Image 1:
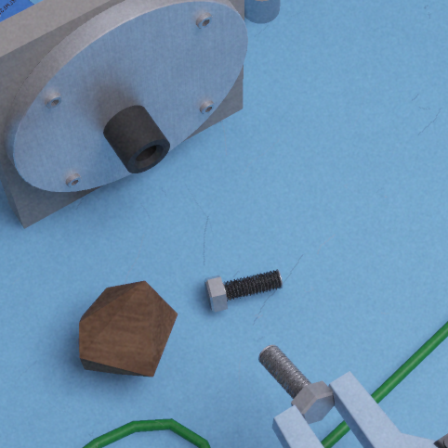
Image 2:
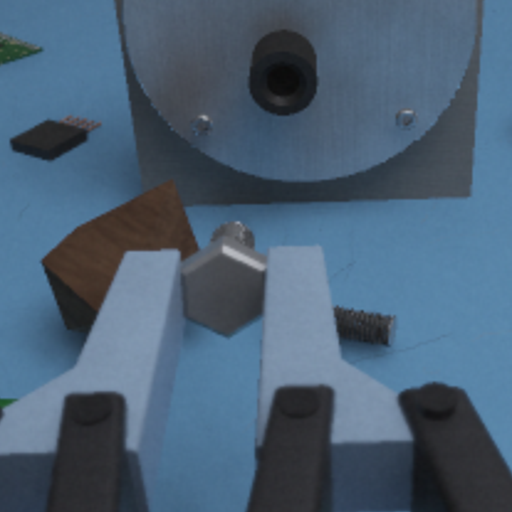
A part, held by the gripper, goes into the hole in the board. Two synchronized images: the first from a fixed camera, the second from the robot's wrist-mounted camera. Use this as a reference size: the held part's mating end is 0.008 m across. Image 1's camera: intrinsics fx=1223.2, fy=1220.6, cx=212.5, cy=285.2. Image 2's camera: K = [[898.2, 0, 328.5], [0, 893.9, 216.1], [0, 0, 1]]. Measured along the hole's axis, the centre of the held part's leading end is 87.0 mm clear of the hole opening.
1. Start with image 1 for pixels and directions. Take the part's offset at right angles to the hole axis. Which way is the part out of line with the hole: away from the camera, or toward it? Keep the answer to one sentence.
It is out of line toward the camera.
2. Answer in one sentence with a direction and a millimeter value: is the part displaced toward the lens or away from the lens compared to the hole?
It is displaced 7.8 mm toward the lens.
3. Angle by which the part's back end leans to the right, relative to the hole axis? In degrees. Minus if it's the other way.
+6.7
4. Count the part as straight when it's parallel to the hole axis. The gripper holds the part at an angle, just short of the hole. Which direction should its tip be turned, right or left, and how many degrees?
Right, 6.7 degrees
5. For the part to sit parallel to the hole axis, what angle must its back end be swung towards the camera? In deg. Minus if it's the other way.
-16.3
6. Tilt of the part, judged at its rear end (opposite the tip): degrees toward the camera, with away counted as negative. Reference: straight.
16.3°
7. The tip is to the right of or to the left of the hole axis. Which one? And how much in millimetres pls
Left, 4.9 mm
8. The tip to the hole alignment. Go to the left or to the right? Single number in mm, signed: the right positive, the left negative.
+4.9
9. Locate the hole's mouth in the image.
[148, 156]
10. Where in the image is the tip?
[267, 353]
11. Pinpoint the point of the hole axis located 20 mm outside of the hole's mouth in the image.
[177, 198]
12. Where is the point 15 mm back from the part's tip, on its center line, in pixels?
[294, 382]
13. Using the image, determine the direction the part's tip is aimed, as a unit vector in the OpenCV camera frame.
[-0.55, -0.60, 0.59]
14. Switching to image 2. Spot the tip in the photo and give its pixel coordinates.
[232, 242]
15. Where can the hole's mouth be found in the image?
[282, 84]
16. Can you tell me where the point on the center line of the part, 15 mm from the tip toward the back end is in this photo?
[229, 267]
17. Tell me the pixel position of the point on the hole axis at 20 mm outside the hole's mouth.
[281, 116]
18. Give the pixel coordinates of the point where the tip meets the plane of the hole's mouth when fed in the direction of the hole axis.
[256, 61]
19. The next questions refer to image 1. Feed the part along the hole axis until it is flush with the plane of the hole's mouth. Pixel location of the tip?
[131, 156]
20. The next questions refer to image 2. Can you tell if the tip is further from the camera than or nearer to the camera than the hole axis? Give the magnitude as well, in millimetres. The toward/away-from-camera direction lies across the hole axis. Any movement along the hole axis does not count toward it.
Nearer, 5.5 mm
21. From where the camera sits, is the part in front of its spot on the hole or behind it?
in front
